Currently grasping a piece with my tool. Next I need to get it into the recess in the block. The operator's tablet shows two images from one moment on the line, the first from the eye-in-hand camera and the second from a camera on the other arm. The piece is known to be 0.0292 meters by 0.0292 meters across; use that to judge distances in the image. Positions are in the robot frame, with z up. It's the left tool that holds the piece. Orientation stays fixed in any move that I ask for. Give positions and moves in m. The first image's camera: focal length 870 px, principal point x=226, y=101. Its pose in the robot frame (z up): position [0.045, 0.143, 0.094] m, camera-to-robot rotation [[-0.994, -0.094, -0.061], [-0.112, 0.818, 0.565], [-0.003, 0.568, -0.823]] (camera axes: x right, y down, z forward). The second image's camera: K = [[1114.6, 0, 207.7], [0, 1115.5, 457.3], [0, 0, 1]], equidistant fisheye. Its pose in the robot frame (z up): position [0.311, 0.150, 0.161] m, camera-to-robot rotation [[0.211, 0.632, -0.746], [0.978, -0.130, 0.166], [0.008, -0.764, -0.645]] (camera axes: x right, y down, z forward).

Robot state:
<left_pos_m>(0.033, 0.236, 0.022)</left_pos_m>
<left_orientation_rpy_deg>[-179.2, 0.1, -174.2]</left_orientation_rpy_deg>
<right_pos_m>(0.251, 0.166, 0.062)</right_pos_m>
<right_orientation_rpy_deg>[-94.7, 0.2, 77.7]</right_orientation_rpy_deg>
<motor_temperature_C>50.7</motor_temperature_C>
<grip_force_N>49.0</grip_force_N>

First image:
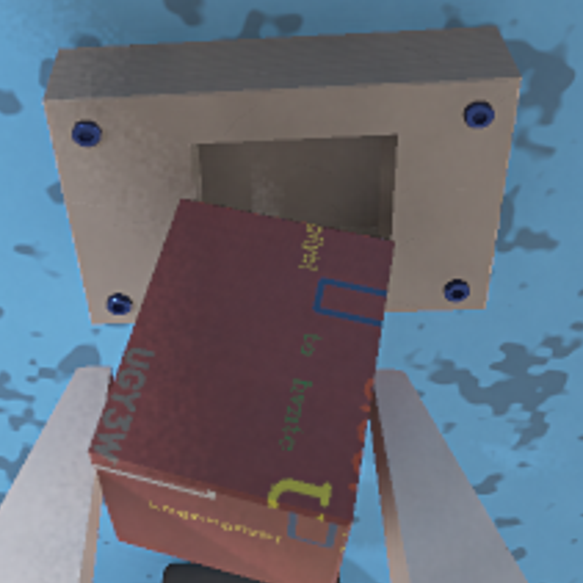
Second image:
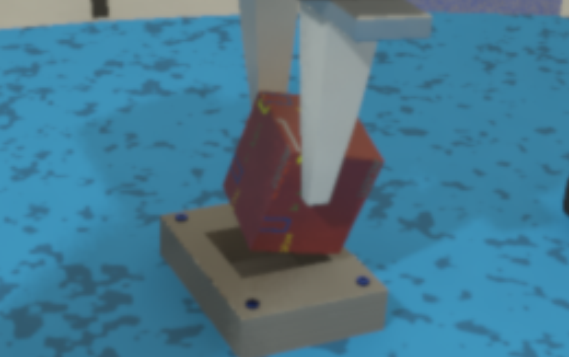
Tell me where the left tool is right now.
(0.033, 0.236, 0.022)
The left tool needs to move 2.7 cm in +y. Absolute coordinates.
(0.033, 0.263, 0.022)
